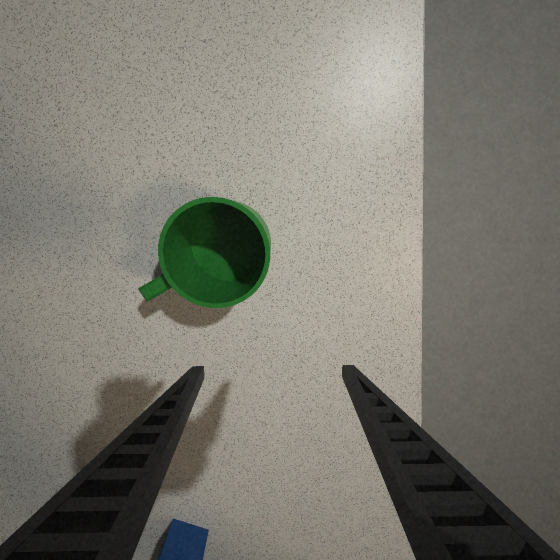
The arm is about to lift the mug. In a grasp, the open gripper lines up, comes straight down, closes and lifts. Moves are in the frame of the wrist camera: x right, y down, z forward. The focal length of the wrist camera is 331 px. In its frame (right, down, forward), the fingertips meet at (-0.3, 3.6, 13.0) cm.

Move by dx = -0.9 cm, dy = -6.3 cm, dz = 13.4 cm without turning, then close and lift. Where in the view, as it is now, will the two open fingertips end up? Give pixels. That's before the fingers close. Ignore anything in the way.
(232, 245) and (299, 245)

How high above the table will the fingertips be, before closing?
4.9 cm

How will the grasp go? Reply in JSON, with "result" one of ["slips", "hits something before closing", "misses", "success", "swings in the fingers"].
{"result": "success"}

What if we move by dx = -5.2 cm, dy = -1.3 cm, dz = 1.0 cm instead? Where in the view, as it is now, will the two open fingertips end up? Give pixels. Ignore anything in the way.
(87, 335) and (216, 334)

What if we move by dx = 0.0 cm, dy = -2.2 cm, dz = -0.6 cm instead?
(200, 316) and (345, 315)

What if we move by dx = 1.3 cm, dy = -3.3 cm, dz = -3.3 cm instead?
(221, 290) and (406, 289)

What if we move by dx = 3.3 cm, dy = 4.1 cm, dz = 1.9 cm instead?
(287, 450) and (407, 449)

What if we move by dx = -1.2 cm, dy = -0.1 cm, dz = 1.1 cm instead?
(181, 361) and (309, 360)

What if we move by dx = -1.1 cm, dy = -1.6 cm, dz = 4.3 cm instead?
(202, 317) and (305, 316)

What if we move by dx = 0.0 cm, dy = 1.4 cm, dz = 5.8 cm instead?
(227, 368) and (323, 367)

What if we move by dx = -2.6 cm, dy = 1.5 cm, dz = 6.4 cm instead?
(184, 367) and (277, 366)
